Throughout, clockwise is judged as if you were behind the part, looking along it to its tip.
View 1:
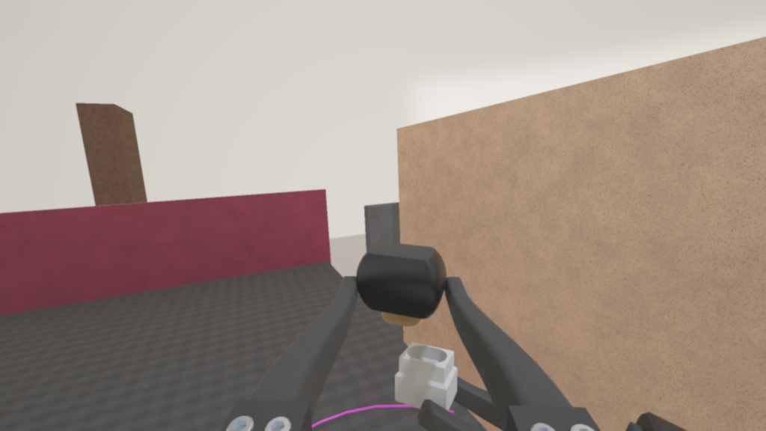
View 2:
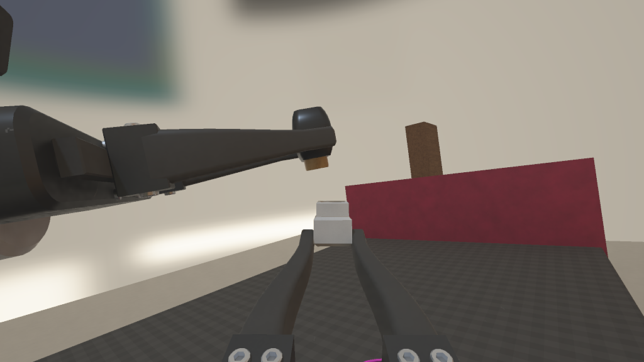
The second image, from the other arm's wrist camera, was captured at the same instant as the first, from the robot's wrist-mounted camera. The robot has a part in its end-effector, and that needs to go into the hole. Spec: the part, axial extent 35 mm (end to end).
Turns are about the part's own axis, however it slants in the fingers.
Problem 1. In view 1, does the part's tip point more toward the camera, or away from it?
away
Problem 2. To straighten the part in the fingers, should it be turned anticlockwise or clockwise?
anticlockwise
